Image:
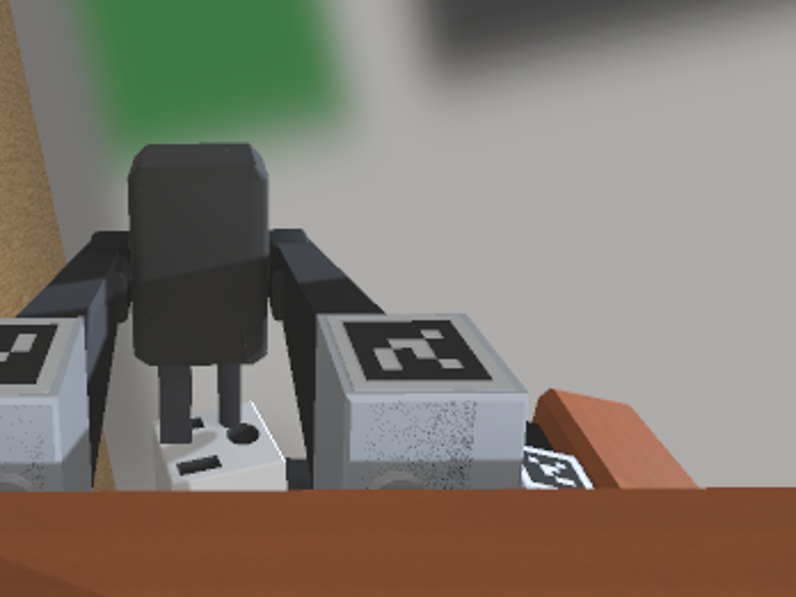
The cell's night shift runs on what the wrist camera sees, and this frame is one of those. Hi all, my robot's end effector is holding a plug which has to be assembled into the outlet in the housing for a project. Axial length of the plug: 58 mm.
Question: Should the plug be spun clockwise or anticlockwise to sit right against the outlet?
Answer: anticlockwise
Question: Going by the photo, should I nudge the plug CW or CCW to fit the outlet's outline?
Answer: Nudge it 14° CCW.
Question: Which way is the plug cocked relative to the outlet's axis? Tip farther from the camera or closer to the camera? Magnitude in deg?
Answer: 1° closer
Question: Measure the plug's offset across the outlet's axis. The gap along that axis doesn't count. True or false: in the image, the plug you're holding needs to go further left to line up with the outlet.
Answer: False
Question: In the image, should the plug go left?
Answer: No
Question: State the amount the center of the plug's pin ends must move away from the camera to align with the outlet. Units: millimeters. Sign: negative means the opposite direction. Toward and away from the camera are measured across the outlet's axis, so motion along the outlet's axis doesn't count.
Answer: -4.1
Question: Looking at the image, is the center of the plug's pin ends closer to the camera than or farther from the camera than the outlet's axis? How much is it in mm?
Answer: 4.1 mm farther
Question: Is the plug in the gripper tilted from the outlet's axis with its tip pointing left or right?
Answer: left
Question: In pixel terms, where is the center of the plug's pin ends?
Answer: (201, 422)
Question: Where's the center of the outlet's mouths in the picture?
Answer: (215, 439)
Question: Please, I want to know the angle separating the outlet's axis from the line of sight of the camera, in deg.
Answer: 53
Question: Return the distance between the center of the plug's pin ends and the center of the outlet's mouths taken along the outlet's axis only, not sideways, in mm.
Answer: 1.1
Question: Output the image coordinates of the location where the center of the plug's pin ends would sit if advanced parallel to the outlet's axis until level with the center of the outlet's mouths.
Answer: (201, 427)
